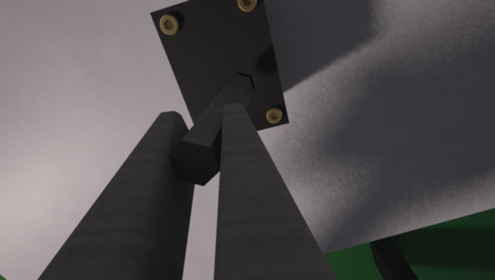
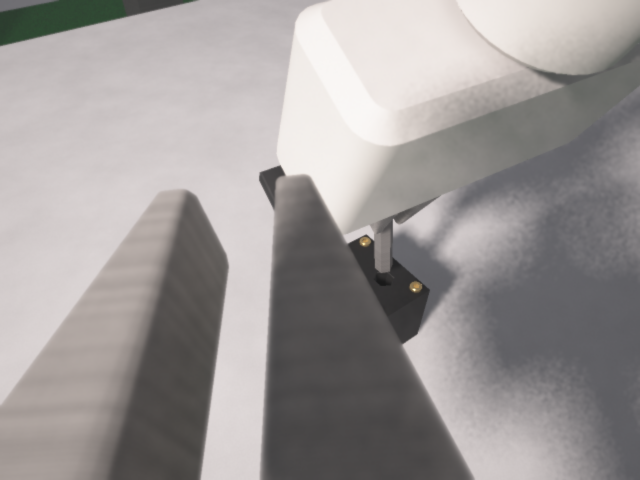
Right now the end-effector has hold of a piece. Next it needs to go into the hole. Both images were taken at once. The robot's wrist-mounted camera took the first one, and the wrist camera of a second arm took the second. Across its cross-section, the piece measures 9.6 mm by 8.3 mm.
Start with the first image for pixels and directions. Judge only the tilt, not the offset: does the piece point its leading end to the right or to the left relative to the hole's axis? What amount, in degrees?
8 degrees right

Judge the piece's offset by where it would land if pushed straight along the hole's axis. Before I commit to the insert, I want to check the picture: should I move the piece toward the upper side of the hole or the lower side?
Move it toward the lower side in the picture.

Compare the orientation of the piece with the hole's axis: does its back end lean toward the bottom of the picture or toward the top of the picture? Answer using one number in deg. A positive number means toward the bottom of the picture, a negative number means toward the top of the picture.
2

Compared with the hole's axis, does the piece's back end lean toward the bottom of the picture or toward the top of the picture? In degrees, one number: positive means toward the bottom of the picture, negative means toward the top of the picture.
2

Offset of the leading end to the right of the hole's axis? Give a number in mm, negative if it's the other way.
-0.4

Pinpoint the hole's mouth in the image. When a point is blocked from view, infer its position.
(242, 86)

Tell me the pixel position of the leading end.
(240, 86)

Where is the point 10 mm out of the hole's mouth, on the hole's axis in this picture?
(241, 92)

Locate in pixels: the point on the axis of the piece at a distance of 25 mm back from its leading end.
(226, 110)

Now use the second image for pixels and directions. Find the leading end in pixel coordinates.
(383, 266)

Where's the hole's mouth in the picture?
(384, 278)

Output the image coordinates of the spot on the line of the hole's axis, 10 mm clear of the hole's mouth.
(386, 266)

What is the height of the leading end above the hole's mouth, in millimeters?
8.5

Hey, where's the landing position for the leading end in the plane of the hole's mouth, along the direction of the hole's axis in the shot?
(382, 276)

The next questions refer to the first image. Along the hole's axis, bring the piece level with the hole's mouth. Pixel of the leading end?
(241, 81)

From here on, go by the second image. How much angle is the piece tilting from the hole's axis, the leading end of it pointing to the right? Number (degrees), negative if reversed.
6

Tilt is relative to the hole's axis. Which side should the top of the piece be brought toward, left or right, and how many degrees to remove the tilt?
Right, 6°
